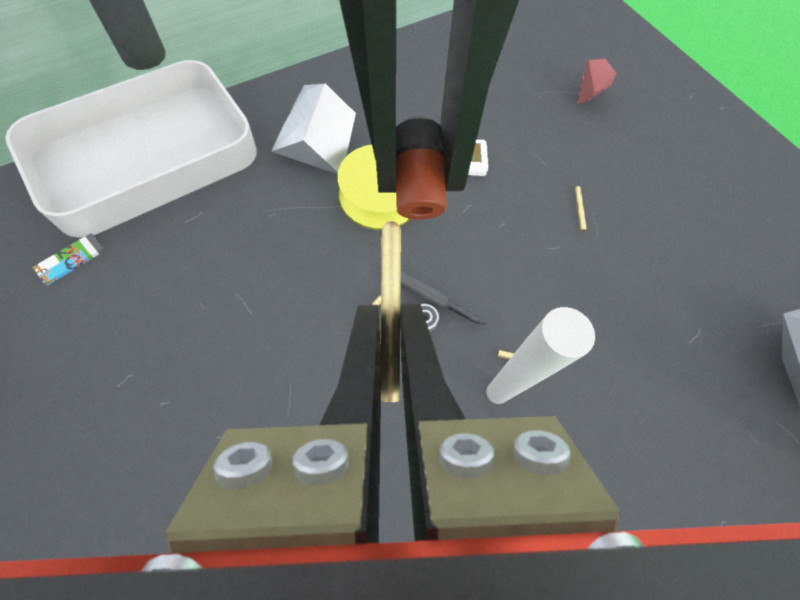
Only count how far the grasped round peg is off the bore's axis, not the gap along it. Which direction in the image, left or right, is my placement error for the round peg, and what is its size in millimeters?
Left, 8 mm
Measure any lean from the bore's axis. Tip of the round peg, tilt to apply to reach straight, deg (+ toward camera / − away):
-5°
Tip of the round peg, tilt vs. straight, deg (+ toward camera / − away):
5°
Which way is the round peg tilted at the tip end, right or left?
Right
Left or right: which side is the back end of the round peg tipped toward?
Left
